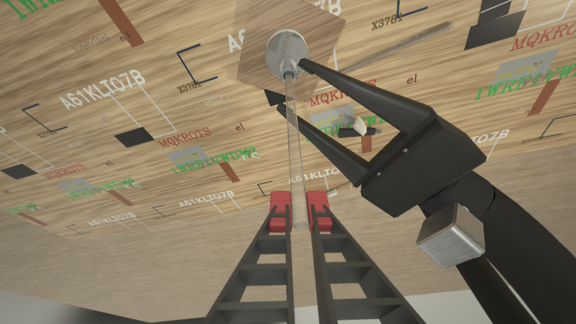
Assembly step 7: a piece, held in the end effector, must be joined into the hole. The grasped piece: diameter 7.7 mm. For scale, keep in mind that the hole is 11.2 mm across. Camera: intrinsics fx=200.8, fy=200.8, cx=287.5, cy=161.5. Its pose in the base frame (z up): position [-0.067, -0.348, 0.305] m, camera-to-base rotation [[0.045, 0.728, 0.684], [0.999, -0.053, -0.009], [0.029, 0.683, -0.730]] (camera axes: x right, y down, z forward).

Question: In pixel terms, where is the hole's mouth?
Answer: [288, 76]
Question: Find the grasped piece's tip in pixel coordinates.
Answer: [288, 78]
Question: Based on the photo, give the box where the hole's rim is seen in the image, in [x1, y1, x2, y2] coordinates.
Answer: [283, 70, 294, 81]
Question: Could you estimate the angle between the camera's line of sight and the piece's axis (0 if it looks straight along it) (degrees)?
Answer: 21 deg
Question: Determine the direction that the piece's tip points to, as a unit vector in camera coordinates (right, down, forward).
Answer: [-0.03, -0.68, 0.73]
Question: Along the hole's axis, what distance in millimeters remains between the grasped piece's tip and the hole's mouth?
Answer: Can't tell exactly from this far: probably 0 to 13 mm. A closer look would help.
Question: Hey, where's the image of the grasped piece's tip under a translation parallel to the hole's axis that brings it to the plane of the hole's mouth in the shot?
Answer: [288, 78]
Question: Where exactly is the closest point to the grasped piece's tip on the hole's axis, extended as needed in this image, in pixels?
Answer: [288, 76]
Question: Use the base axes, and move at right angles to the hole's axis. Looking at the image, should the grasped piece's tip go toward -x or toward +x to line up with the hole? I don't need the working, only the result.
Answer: -x
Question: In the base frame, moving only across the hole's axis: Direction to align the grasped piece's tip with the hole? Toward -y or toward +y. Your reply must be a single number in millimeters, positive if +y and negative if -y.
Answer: 0
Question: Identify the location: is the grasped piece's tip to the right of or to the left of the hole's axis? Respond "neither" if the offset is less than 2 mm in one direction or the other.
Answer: neither
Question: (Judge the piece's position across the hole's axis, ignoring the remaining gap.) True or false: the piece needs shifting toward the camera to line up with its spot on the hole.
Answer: True
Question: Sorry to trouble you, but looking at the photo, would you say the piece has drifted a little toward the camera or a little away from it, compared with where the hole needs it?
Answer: away
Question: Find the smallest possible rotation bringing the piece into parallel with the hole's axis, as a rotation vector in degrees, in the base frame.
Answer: [0, 0, 0]
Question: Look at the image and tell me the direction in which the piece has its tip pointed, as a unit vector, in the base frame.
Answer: [0.00, 0.00, -1.00]
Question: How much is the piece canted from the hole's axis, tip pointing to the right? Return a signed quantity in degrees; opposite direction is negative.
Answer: 0
